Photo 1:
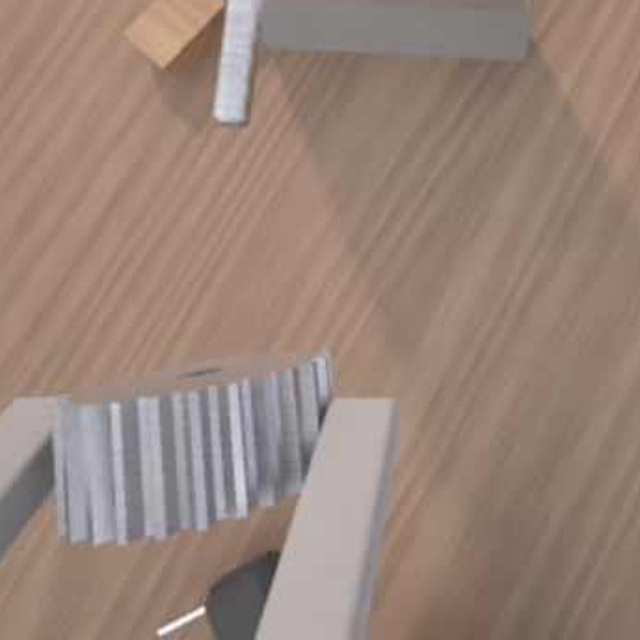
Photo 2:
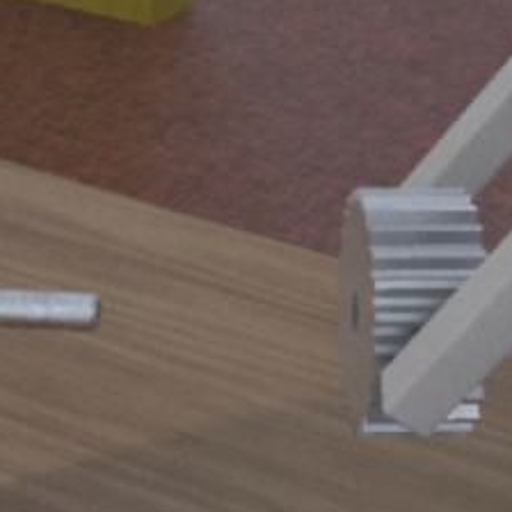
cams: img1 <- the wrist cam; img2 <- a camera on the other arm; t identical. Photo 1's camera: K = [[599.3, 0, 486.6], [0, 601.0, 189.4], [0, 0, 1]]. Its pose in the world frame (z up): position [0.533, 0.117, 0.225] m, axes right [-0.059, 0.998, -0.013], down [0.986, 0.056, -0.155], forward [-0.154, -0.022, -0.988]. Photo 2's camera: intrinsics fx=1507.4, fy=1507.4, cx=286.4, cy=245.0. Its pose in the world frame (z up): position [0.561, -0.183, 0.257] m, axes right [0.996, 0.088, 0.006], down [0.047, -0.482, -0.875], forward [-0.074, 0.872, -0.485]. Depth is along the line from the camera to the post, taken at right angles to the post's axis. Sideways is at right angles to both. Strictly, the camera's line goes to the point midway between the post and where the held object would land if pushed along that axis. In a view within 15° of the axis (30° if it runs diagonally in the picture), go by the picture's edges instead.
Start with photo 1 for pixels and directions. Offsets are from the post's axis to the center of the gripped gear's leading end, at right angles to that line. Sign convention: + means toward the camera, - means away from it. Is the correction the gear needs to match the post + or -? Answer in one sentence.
The correction is -.

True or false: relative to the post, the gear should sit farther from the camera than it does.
True

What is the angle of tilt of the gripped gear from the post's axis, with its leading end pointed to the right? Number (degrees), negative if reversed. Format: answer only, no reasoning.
-10.6

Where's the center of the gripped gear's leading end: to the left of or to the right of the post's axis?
Right

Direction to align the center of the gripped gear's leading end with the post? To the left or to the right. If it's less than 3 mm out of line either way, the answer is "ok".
ok
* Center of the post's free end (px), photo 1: [230, 125]
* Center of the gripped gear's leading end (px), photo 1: [202, 372]
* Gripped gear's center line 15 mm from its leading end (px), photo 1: [208, 453]
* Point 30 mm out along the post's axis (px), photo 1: [211, 271]
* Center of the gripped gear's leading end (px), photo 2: [355, 312]
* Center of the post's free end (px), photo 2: [98, 313]
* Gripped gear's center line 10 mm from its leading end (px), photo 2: [407, 312]
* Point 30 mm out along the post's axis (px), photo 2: [253, 321]
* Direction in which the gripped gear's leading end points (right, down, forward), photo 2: [-0.99, 0.00, -0.11]
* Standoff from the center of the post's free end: 49 mm
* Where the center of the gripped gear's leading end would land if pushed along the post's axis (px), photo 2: [99, 299]
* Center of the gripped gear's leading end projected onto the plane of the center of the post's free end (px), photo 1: [234, 122]

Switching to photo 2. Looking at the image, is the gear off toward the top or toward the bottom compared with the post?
It's off toward the top of the image.

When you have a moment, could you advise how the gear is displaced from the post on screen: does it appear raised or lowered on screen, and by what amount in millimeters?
Raised, 3 mm
